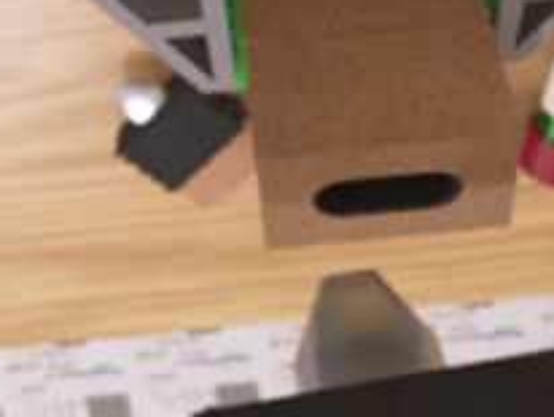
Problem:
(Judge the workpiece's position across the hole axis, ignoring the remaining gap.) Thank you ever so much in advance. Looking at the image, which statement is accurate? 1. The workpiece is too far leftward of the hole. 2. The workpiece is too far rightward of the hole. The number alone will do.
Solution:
1
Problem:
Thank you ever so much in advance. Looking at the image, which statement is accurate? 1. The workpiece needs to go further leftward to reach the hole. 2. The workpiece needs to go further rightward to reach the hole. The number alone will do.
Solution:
2
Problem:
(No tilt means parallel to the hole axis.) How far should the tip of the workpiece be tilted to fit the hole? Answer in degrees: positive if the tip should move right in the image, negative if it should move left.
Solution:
+4°
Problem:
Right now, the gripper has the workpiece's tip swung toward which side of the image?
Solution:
Left
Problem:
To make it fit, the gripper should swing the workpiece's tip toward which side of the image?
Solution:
Right
